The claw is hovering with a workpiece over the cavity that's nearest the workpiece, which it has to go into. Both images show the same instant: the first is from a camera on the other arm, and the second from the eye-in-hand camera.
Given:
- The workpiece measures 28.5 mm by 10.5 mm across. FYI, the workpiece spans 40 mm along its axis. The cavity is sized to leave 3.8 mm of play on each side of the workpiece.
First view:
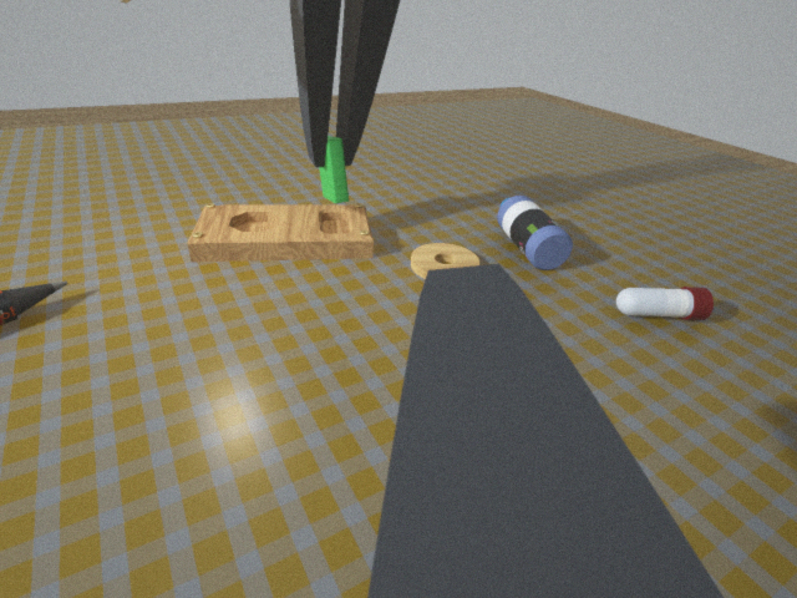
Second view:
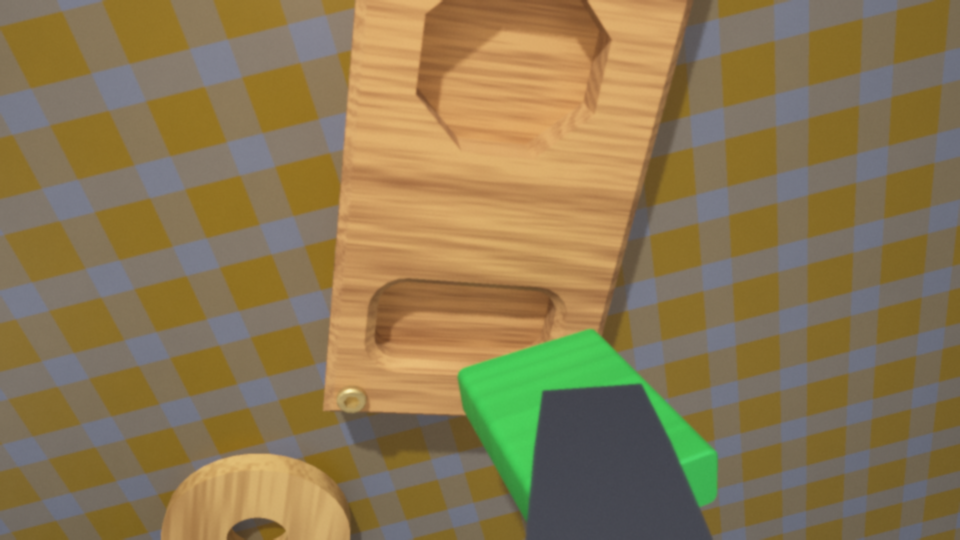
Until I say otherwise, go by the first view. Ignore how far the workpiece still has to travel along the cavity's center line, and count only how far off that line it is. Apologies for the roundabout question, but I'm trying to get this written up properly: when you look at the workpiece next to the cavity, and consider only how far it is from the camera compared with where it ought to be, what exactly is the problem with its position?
It's too far from the camera

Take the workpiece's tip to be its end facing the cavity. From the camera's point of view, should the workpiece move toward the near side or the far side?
Toward the near side.

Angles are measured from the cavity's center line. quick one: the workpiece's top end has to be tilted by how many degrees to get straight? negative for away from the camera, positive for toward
+10.1°

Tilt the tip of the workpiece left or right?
Left

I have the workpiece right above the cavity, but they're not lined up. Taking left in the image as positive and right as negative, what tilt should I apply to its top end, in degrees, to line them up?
-6.5°

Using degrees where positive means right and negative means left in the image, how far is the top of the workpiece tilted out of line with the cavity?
-6.5°
